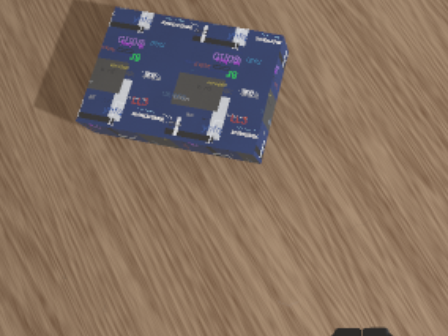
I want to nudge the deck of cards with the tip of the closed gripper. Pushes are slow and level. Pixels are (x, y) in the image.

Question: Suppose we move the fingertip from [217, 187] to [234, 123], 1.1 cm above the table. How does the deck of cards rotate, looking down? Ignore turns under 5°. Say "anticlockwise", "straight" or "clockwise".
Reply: anticlockwise
